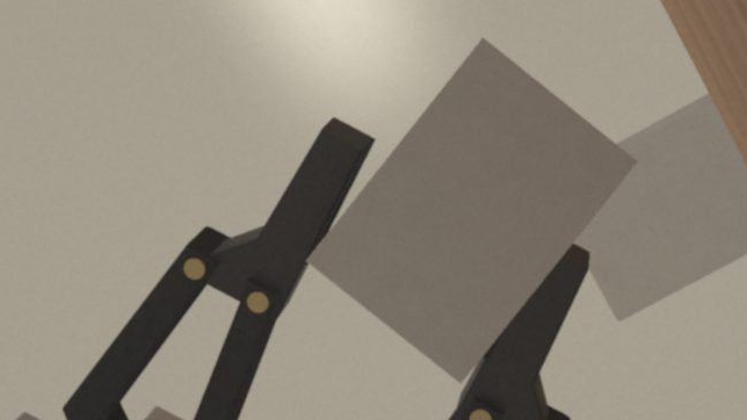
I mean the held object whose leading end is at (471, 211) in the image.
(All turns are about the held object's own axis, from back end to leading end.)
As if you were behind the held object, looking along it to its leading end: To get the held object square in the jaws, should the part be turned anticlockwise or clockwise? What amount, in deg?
11° clockwise
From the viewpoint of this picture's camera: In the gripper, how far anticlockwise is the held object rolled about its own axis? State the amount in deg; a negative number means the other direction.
-11
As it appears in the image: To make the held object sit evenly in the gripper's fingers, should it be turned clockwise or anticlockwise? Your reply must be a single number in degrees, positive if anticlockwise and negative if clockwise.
11
